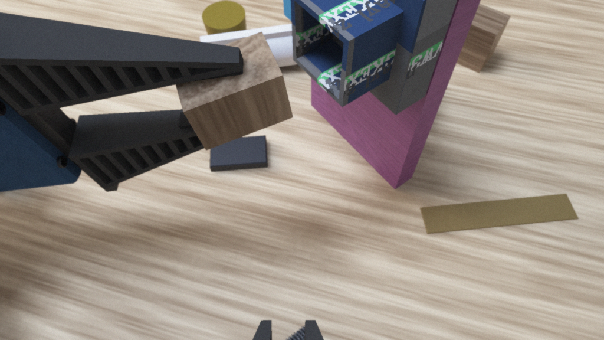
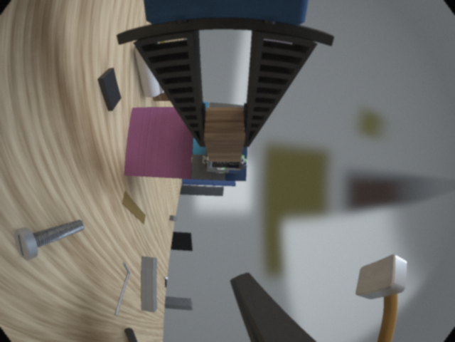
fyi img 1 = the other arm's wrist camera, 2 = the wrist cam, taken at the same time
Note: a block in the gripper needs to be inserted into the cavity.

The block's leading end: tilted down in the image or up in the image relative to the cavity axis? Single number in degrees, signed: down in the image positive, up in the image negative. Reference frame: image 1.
8

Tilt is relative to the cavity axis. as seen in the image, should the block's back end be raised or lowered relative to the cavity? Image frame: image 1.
it should be lowered.

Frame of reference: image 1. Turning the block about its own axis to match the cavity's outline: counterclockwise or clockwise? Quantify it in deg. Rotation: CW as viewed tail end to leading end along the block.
1° clockwise

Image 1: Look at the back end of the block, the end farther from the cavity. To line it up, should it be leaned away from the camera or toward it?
Toward it

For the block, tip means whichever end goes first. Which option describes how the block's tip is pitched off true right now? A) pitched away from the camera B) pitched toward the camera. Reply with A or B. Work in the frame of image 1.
B

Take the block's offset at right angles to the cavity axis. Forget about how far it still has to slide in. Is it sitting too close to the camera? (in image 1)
No

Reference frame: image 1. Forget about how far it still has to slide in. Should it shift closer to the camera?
Yes
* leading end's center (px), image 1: (278, 75)
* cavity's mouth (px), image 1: (317, 51)
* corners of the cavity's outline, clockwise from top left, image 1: (297, 7), (340, 44), (336, 93), (298, 58)
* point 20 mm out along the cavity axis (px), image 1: (271, 76)
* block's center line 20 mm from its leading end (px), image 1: (225, 94)
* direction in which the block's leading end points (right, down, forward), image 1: [0.93, -0.36, 0.07]
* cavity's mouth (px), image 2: (226, 153)
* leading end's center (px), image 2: (224, 147)
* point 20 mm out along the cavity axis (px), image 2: (229, 150)
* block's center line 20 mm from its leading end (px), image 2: (224, 134)
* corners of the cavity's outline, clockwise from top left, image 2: (213, 139), (240, 141), (239, 168), (211, 167)
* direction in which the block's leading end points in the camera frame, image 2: [-0.02, 0.32, 0.95]
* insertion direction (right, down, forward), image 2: [-0.13, 0.04, 0.99]
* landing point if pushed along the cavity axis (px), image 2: (222, 151)
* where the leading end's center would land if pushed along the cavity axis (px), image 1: (313, 56)

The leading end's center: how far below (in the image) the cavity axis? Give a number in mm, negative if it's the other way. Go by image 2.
-2.2

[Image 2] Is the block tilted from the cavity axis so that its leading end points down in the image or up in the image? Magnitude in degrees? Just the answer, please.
16° down

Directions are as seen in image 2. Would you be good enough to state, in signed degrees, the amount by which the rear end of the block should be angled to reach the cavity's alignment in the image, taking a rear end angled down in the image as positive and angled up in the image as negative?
+16°
